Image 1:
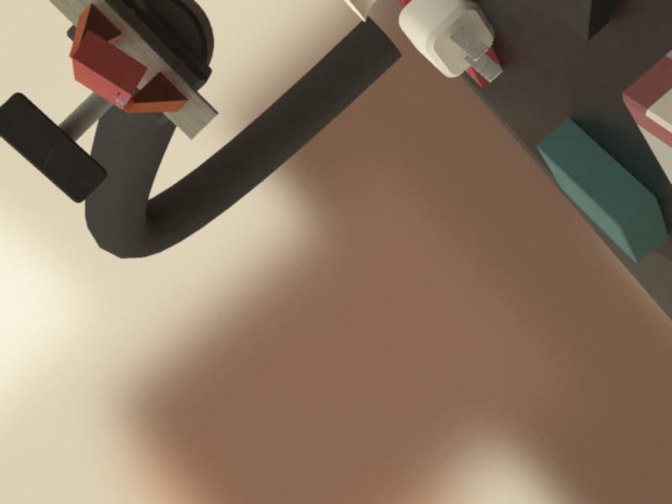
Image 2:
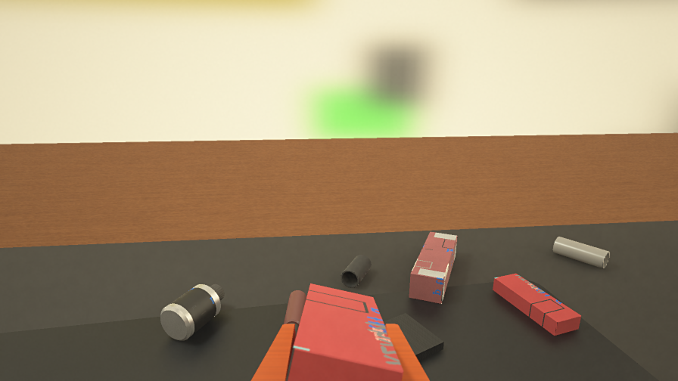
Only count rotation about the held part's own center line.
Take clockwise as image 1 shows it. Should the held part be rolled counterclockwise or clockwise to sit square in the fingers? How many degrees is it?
12.6° clockwise
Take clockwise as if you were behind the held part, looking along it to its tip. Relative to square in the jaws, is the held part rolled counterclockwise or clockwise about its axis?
Clockwise
